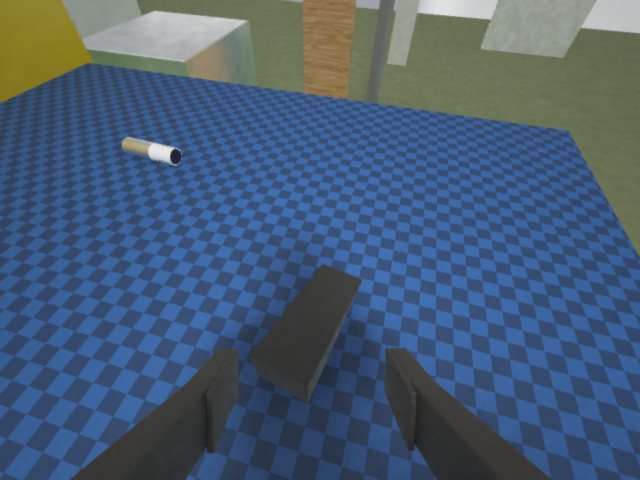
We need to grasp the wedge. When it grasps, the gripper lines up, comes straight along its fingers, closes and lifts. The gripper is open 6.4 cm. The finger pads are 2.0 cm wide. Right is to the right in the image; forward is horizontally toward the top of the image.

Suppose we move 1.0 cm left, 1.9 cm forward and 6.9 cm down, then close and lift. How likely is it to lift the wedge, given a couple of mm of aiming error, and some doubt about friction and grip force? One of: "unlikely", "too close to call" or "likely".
likely
